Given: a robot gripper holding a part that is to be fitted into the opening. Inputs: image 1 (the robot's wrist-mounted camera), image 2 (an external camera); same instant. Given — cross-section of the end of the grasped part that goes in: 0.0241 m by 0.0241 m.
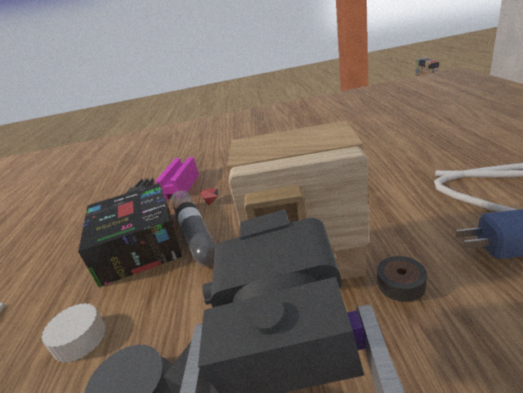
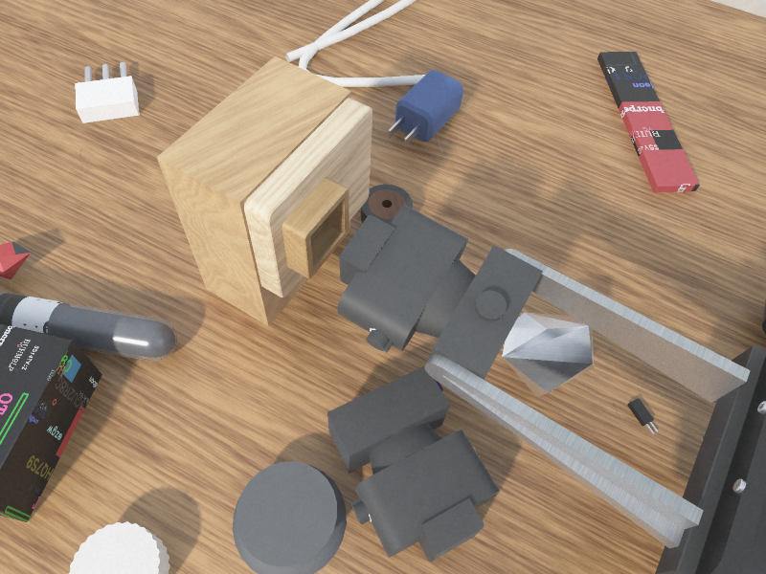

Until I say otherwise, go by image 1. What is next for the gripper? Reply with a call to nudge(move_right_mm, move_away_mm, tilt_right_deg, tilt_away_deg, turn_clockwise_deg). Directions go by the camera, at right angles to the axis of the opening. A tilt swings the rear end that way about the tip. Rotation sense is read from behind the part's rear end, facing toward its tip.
nudge(5.4, 7.5, -2, -4, 8)

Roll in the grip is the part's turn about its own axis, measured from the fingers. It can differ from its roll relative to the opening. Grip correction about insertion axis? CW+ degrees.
+8°

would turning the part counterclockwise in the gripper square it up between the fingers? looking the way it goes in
no
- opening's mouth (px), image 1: (278, 224)
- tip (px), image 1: (269, 231)
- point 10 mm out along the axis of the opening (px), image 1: (279, 235)
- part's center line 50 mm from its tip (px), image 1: (277, 310)
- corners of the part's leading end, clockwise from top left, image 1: (241, 221), (284, 209), (295, 241), (255, 252)
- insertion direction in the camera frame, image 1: [-0.02, -0.50, 0.87]
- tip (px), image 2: (353, 247)
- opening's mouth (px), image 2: (328, 234)
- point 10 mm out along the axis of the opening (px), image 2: (347, 244)
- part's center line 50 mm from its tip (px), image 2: (454, 304)
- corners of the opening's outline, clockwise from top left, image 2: (343, 200), (343, 233), (314, 268), (312, 236)
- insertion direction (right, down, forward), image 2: [-0.85, -0.47, 0.24]
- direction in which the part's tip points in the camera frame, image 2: [-0.86, -0.49, 0.17]
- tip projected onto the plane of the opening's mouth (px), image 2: (322, 231)
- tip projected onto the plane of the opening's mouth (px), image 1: (268, 214)
